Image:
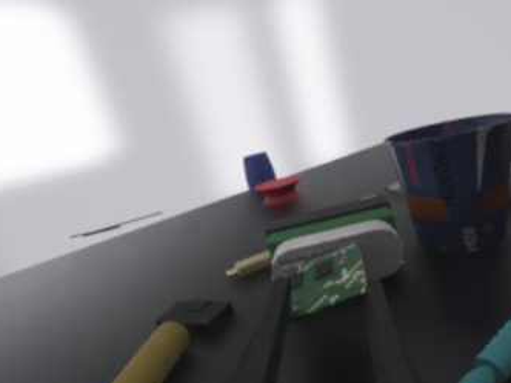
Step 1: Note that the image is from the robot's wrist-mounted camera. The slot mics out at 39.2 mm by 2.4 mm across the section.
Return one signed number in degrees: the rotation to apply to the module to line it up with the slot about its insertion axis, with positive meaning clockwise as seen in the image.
11
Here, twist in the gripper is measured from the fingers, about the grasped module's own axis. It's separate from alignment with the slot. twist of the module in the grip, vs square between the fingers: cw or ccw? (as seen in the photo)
ccw
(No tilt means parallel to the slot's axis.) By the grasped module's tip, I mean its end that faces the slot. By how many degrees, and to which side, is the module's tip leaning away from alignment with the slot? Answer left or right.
4 degrees, right
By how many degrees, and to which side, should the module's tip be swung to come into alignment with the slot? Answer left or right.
4 degrees, left
